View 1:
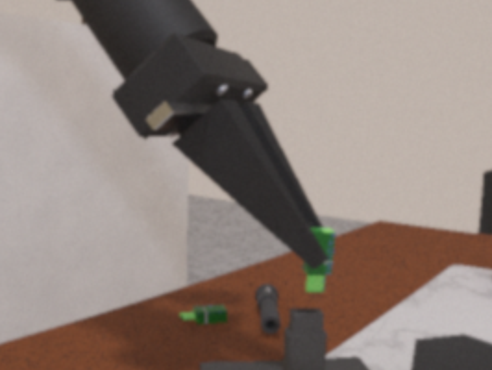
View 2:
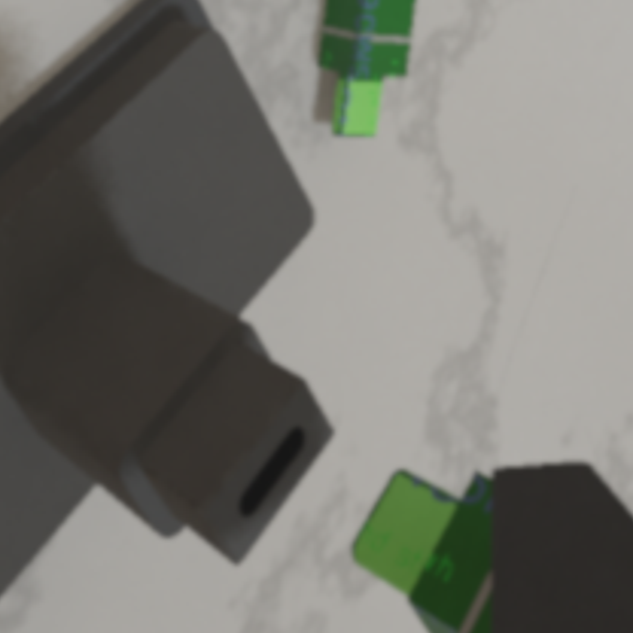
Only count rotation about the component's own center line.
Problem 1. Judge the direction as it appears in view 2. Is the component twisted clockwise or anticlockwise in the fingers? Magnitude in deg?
Anticlockwise, 29°
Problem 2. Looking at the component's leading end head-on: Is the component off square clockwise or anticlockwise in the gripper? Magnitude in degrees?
Clockwise, 29°
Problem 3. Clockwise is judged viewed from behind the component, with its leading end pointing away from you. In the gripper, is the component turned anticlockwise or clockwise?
Anticlockwise
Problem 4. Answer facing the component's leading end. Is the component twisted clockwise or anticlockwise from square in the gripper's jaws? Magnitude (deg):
Clockwise, 29°
